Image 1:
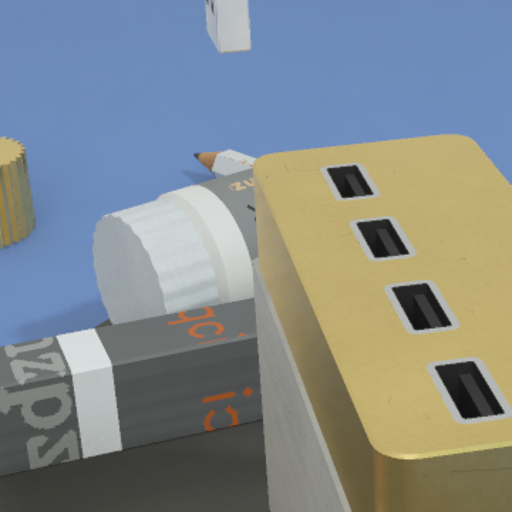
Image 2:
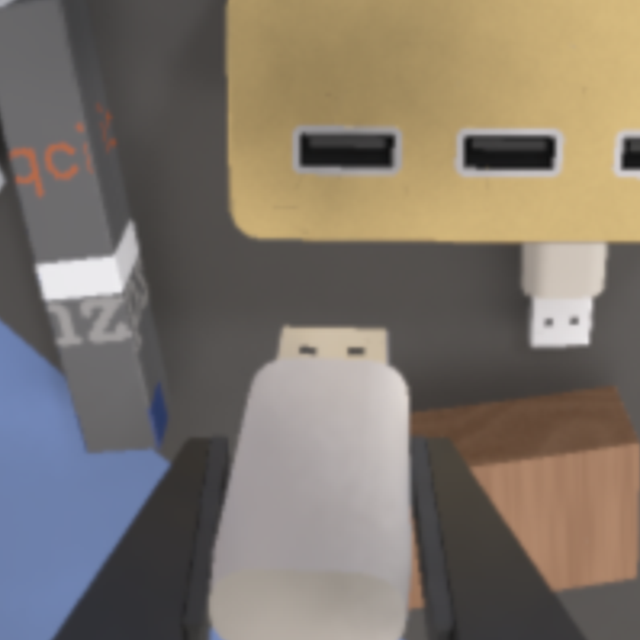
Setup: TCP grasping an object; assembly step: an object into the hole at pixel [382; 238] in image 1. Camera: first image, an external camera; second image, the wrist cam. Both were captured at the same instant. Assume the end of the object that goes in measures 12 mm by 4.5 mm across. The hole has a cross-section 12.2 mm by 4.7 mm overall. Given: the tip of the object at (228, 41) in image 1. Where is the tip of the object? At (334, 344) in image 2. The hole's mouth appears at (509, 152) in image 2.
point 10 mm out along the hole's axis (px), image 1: (380, 168)
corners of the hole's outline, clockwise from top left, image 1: (355, 222), (388, 218), (410, 254), (375, 258)
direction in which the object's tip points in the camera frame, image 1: [0.05, 0.90, 0.44]
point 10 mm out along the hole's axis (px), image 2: (521, 178)
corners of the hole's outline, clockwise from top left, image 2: (464, 134), (557, 135), (554, 170), (462, 169)
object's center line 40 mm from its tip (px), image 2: (312, 568)
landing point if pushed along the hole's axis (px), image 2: (335, 264)
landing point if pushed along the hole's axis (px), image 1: (239, 190)
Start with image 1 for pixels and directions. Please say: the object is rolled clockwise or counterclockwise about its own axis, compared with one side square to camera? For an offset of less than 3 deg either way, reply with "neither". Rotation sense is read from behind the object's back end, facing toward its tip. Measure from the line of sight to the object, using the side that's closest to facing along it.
counterclockwise
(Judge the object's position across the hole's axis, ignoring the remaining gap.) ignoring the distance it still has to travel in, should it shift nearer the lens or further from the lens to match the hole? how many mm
nearer the lens, 19.4 mm
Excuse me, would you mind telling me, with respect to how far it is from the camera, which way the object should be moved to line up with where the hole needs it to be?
Nearer the camera
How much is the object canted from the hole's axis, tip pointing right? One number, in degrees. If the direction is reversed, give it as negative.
0
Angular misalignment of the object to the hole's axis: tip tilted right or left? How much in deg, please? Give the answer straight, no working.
0 deg
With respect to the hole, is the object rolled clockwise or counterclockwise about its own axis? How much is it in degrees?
counterclockwise, 1 deg
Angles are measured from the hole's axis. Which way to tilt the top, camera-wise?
Toward the camera.
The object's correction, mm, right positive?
19.6 mm
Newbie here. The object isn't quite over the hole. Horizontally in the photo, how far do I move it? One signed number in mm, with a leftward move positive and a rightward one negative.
-19.6 mm
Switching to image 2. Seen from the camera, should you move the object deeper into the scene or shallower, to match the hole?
Shallower
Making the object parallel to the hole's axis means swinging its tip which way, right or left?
left
